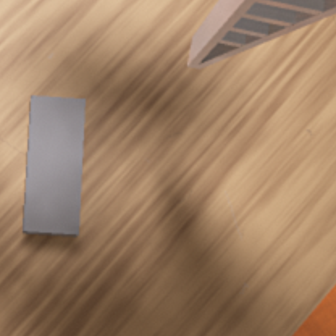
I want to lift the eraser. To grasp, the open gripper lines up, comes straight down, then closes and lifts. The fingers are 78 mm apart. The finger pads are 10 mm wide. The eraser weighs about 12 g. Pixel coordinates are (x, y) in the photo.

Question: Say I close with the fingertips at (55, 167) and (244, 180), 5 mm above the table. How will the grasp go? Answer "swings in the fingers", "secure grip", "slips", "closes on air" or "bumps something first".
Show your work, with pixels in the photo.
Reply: Way in: a finger hits the eraser at (57, 152).
Answer: bumps something first
